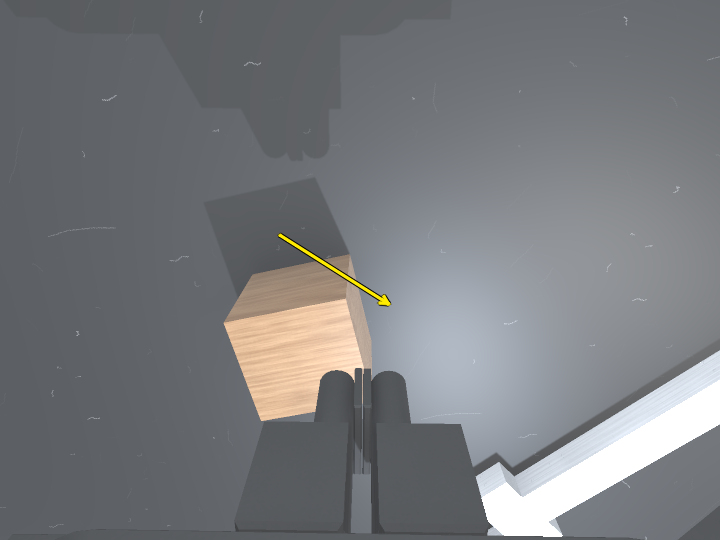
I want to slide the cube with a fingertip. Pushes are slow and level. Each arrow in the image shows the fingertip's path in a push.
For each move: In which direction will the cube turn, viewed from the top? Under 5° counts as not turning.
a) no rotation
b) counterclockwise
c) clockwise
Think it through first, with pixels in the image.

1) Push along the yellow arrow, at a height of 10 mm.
Center of mass: (307, 333)
Path: (279, 235) to (388, 303)
Looking along the push, its line passes 27 mm left of the center of mass.
Pushing on the left turns it clockwise.
Answer: c
